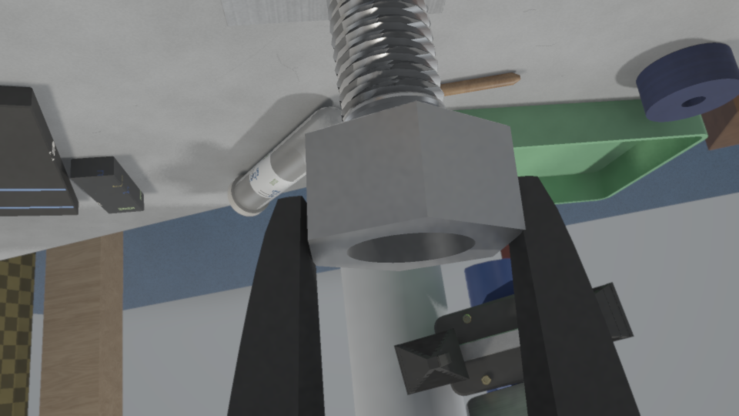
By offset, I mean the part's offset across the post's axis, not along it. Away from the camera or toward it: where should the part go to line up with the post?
Away from it
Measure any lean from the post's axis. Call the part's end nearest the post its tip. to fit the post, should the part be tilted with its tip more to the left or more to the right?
left
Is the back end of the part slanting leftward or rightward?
It slants leftward.
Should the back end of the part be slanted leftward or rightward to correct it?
It should be slanted rightward.
